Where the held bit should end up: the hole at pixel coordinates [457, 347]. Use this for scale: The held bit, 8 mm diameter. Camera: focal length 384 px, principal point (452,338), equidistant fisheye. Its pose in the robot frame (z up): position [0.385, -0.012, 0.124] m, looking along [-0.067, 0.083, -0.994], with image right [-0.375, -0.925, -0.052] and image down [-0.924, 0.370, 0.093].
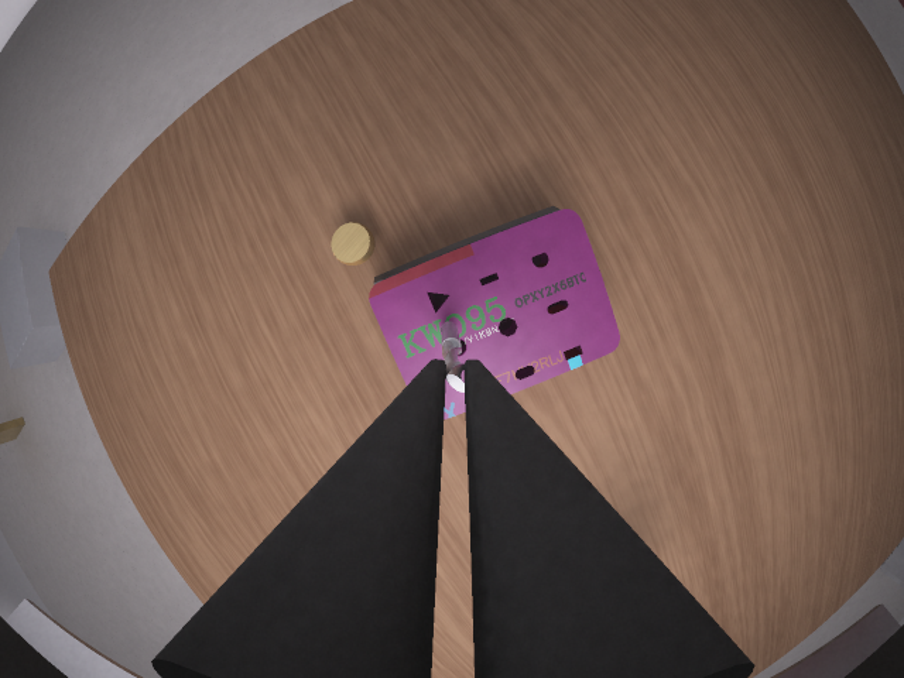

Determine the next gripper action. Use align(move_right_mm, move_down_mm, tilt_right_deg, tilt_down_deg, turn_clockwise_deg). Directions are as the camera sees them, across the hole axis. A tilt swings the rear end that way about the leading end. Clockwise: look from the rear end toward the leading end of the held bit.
align(4.0, 9.9, -3, -3, 0)

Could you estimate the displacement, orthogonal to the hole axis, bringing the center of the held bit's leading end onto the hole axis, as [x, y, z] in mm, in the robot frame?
[-10.6, 0.1, -1.2]

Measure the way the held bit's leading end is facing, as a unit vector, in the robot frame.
[0.19, 0.02, -0.98]

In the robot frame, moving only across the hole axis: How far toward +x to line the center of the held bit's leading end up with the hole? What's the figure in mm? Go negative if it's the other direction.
-10.6

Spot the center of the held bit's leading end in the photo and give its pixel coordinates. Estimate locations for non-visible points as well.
(449,328)

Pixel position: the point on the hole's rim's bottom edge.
(457,356)

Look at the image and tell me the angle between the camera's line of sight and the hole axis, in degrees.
13

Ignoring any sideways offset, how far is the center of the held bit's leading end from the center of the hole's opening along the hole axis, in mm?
Can't tell exactly when looking along the axis: about 0 to 20 mm. A side view would settle it.

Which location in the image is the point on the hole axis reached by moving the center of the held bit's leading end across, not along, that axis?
(457,348)

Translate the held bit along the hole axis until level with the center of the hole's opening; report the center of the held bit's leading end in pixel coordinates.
(449,327)
